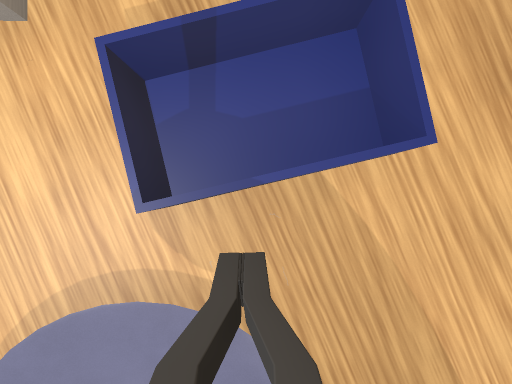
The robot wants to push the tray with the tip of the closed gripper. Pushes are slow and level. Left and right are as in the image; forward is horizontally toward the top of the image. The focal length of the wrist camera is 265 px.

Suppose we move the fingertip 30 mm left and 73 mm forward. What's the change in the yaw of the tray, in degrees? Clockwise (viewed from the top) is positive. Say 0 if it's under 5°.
31

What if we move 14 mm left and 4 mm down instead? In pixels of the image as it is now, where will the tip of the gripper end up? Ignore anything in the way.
[216, 264]

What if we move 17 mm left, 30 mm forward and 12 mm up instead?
[203, 208]
